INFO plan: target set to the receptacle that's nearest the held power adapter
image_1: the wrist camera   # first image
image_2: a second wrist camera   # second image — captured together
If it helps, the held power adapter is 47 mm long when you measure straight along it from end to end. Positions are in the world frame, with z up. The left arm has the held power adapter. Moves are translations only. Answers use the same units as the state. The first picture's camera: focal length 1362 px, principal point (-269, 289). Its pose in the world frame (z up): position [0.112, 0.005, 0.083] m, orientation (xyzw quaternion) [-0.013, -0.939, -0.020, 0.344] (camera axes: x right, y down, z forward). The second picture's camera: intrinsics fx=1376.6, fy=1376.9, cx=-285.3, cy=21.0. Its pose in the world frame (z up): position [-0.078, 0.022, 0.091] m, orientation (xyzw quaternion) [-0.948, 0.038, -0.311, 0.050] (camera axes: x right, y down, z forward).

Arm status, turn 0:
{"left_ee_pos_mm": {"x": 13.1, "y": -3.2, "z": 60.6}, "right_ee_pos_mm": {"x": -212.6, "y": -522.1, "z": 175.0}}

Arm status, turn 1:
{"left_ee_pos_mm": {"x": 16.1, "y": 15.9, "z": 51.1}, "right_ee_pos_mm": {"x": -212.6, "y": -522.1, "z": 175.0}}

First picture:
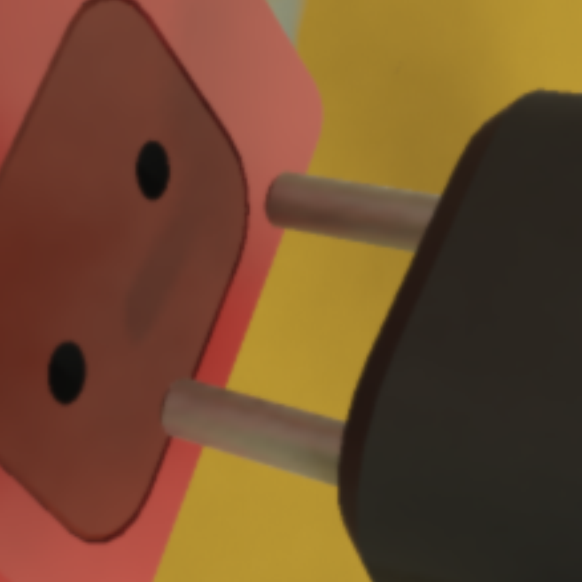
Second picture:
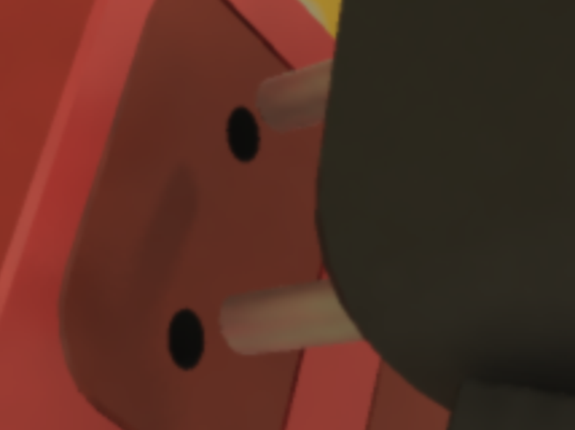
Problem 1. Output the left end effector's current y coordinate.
15.9
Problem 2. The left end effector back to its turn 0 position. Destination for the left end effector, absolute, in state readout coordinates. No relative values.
{"x": 13.1, "y": -3.2, "z": 60.6}
